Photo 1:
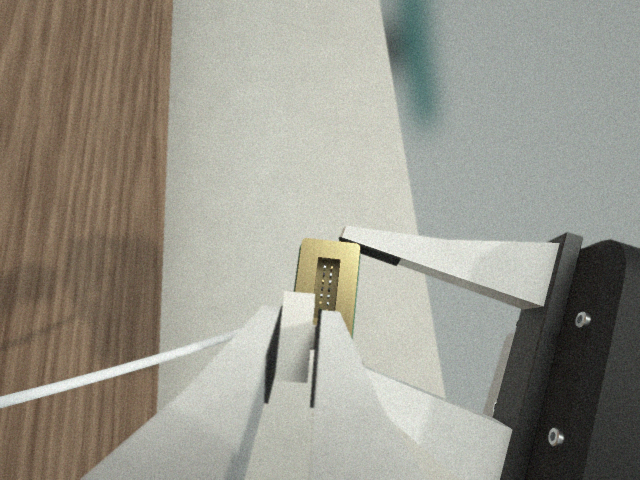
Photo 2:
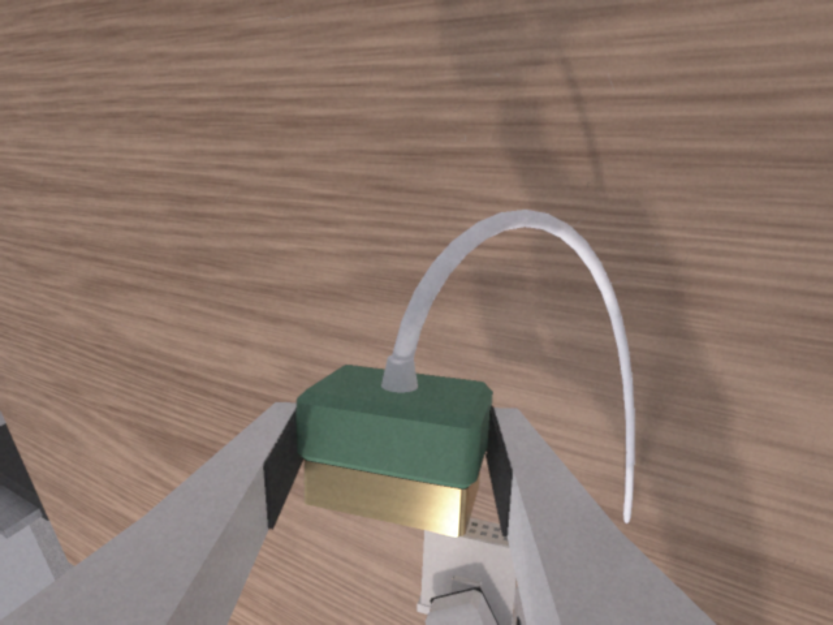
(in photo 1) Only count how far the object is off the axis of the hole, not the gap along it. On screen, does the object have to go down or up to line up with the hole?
Up

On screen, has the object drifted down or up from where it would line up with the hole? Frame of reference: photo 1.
Down

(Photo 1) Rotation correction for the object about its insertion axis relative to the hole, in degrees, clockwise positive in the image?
+2

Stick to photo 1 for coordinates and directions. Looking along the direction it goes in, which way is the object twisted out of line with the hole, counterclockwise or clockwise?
It's twisted 2° counterclockwise out of line.

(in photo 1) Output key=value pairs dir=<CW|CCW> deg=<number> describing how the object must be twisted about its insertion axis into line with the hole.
dir=CW deg=2

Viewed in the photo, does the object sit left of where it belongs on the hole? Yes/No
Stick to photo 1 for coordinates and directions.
Yes

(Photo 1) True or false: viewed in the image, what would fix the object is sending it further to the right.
True
